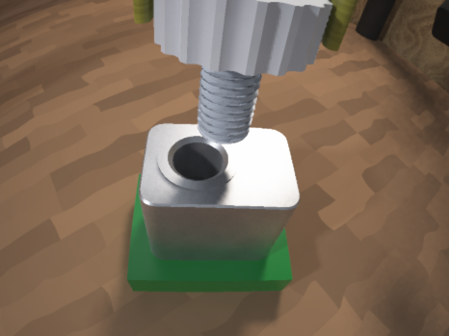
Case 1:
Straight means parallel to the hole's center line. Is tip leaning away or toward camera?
toward
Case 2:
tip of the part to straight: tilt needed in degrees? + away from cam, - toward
+2.8°
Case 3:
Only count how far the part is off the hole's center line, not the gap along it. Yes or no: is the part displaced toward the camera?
No
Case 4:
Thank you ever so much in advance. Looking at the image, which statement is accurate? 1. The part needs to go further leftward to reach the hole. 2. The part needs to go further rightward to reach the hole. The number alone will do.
1
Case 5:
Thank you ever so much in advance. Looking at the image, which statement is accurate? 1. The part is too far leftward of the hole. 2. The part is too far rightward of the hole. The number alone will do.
2
